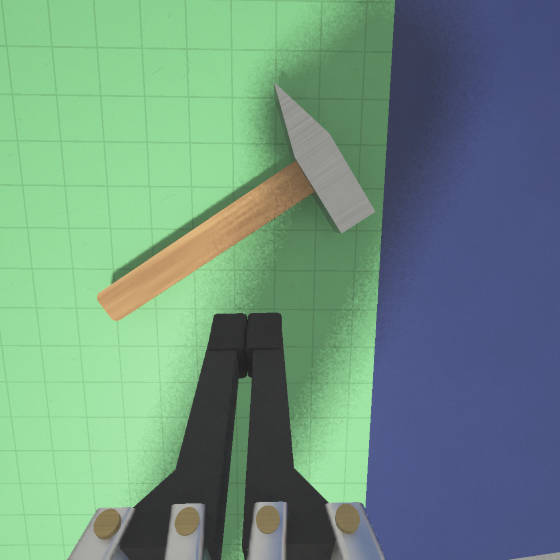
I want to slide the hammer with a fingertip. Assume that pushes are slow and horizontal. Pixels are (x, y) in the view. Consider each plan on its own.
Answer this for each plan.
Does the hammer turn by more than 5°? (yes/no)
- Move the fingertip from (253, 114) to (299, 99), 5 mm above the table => yes
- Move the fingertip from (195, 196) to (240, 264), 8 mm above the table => yes
